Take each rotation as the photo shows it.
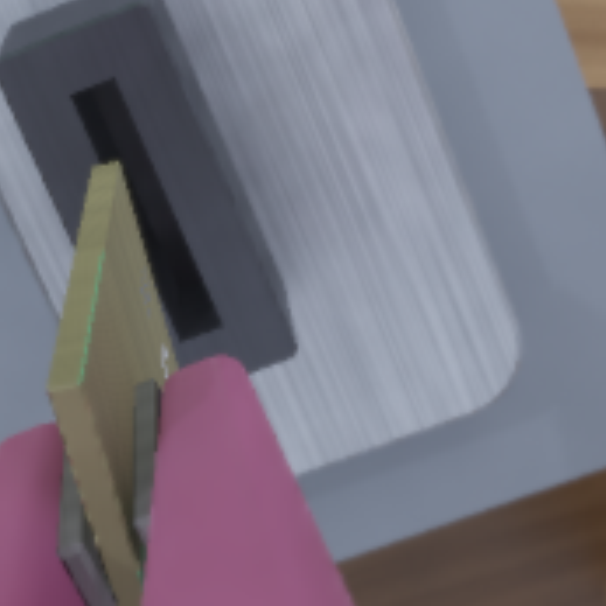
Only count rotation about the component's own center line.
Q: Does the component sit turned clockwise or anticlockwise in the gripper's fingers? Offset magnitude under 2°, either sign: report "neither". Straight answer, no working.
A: clockwise

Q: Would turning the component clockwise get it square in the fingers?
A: no
